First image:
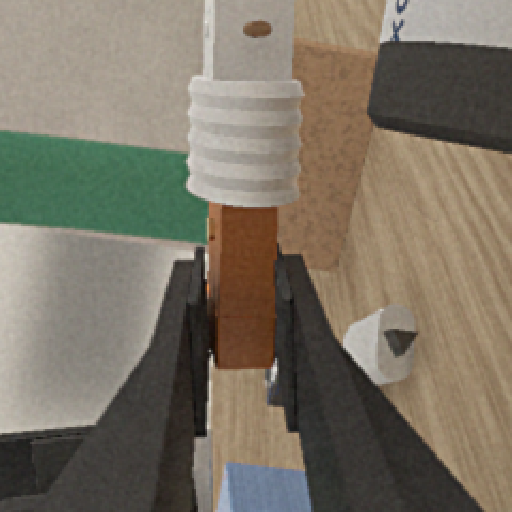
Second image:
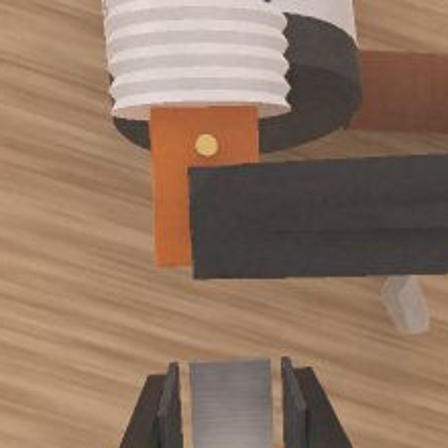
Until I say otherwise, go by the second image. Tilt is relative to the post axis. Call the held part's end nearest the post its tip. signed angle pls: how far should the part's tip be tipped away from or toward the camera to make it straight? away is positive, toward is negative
+2.3°
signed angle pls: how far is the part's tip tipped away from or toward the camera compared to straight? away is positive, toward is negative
-2.3°
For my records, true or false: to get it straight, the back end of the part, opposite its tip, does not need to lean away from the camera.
True
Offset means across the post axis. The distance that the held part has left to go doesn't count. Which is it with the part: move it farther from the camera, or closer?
Move it closer to the camera, 7.2 mm.
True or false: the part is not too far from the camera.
False
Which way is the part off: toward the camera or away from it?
Away from the camera, 7.2 mm.
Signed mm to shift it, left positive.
-2.9 mm
